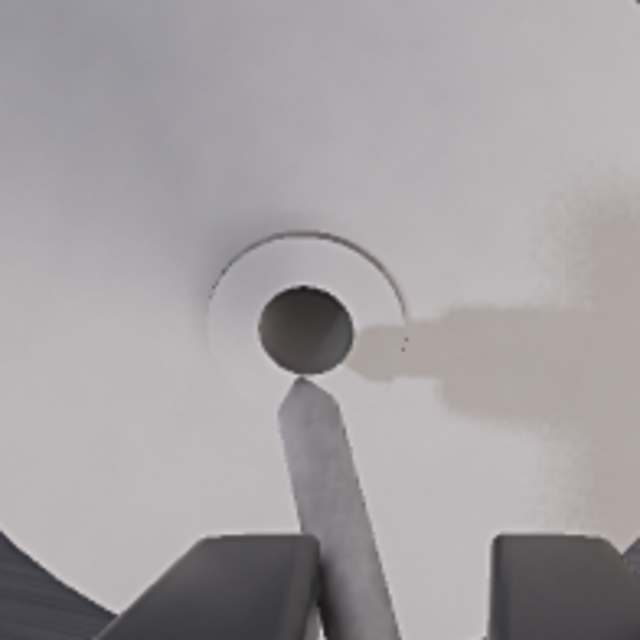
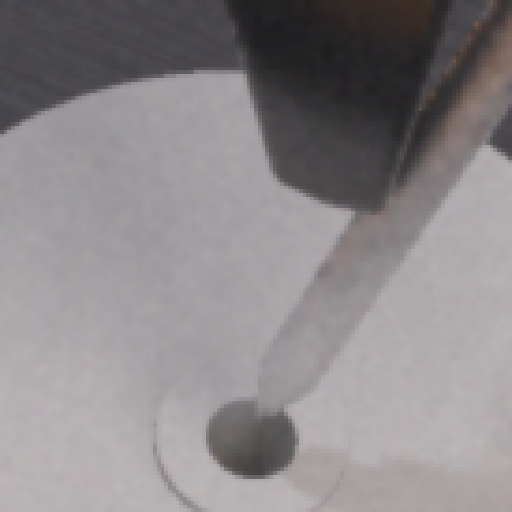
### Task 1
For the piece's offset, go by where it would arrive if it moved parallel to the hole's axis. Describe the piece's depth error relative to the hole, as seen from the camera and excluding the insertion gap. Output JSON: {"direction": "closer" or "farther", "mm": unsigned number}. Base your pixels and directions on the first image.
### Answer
{"direction": "farther", "mm": 1.2}
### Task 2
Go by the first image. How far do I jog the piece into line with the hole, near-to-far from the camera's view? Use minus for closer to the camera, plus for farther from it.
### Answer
-1.2 mm
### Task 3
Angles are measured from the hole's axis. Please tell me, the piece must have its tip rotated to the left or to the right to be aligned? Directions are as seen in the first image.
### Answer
To the right.
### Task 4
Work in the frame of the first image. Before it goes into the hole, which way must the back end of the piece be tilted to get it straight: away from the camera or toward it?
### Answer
The back end must be tilted 4° away from the camera.
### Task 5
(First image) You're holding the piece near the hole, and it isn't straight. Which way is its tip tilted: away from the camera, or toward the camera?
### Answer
away
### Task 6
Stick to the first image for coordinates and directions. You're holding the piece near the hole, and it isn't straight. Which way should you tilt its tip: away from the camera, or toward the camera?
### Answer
toward
